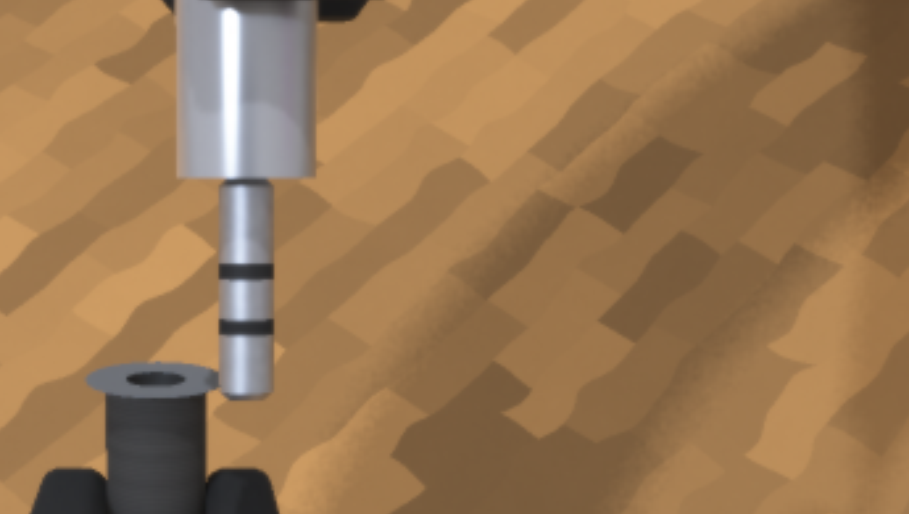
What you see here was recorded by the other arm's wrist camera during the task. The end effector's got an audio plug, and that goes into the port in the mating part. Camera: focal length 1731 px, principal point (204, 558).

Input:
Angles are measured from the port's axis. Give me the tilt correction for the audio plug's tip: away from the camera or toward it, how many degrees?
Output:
Away from the camera, 8.3°

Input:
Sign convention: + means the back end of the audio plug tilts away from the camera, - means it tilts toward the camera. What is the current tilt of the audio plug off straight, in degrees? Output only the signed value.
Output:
+8.3

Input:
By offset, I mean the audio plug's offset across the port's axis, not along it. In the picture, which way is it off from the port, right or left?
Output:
right

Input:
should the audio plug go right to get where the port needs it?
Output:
no

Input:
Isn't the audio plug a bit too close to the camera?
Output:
Yes
